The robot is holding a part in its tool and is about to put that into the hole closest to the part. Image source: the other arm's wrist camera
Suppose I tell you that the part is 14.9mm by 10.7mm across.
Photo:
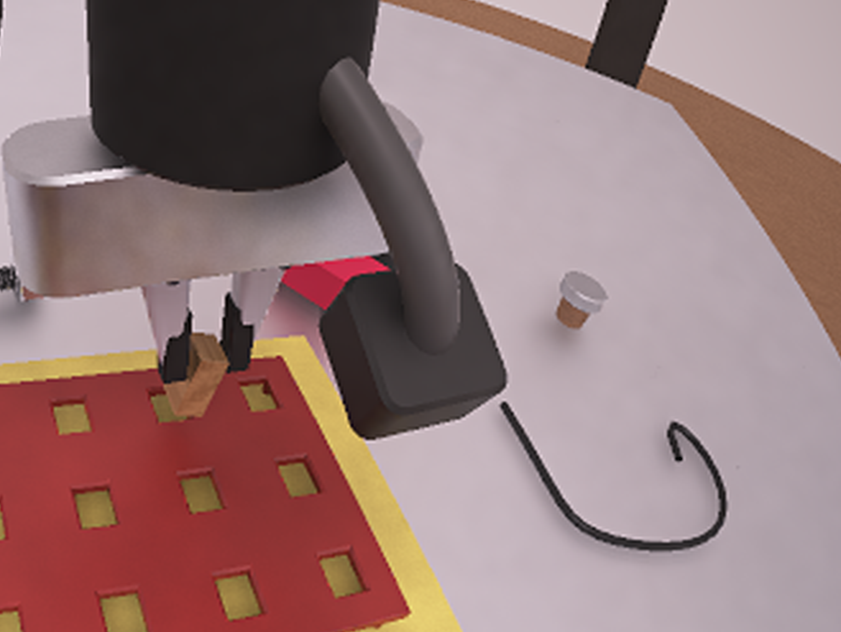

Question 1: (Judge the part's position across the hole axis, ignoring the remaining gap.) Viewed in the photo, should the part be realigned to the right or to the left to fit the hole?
Left
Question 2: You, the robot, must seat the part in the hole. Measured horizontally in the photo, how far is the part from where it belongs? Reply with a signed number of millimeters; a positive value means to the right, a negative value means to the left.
+4.4 mm
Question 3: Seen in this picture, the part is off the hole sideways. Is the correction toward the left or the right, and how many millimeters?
Toward the left, 4.4 mm
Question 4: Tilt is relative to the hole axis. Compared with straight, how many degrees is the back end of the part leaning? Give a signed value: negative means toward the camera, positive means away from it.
+6.4°
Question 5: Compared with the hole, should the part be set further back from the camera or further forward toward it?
Further back
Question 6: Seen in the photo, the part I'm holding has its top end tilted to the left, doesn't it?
No
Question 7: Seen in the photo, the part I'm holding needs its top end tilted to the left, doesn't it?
Yes
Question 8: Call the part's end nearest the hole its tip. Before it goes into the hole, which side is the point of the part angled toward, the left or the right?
It's angled toward the left.
